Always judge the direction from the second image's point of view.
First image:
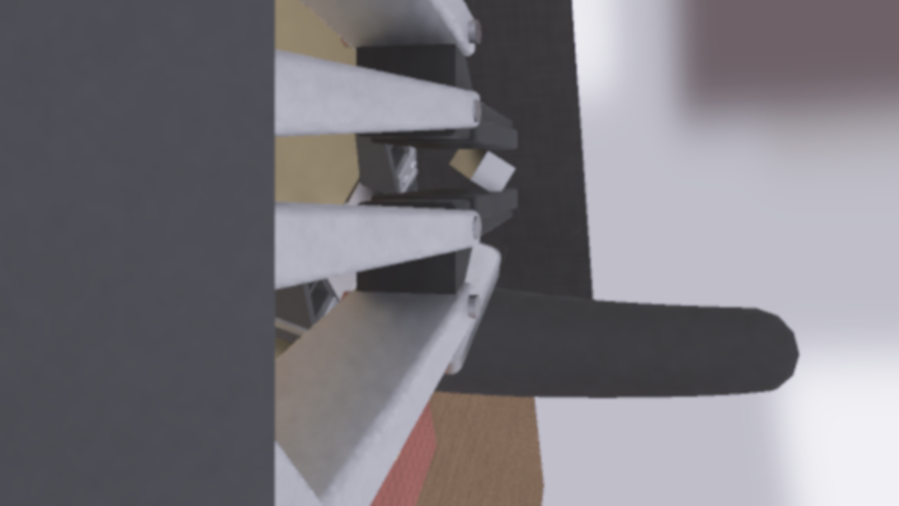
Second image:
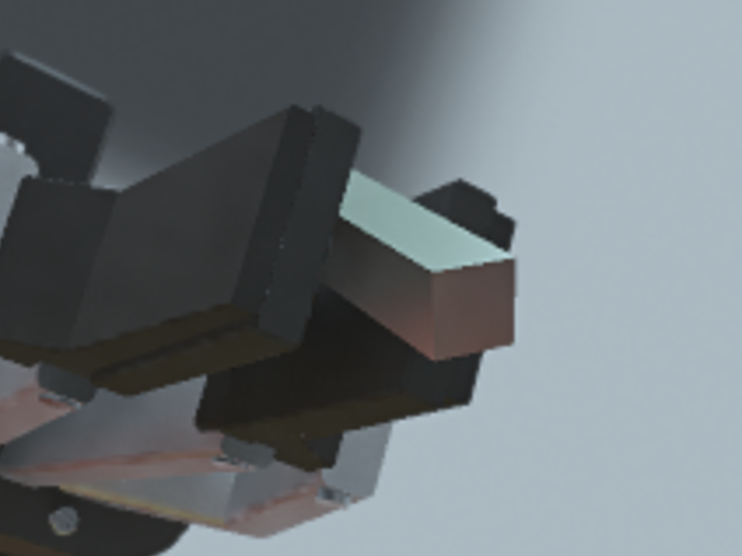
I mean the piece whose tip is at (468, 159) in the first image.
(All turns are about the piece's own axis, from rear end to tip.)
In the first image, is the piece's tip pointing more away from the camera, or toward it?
Away
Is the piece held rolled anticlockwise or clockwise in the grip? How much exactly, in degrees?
Anticlockwise, 31 degrees
